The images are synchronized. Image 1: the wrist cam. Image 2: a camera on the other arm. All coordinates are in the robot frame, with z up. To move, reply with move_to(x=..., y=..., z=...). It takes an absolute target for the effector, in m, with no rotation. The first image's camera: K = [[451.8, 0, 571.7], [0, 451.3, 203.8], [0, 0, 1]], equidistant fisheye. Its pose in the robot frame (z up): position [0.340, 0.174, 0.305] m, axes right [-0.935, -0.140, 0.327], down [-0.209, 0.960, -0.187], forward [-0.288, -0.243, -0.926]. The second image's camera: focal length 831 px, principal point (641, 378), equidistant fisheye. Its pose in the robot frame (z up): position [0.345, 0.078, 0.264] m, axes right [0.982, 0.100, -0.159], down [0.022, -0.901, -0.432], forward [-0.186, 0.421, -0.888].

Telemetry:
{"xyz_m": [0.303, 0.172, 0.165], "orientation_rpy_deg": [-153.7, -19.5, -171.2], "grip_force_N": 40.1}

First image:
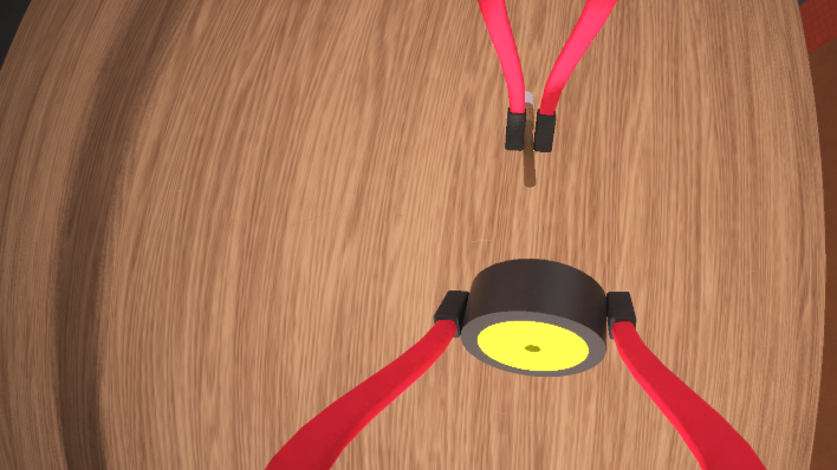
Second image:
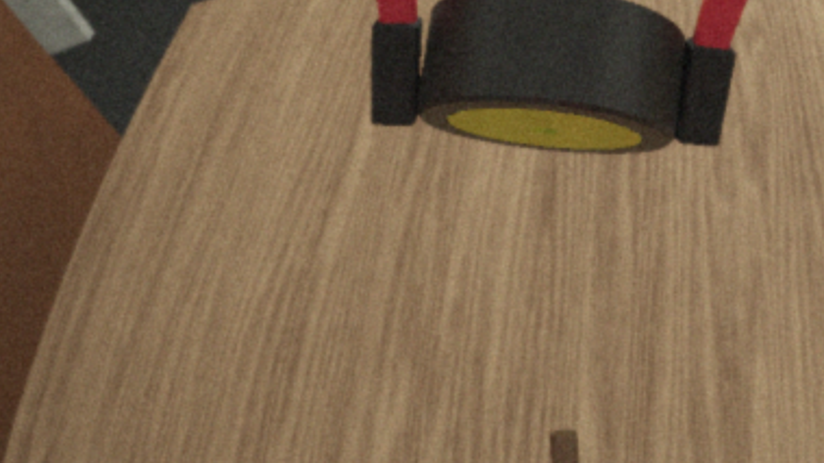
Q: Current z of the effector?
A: 0.165
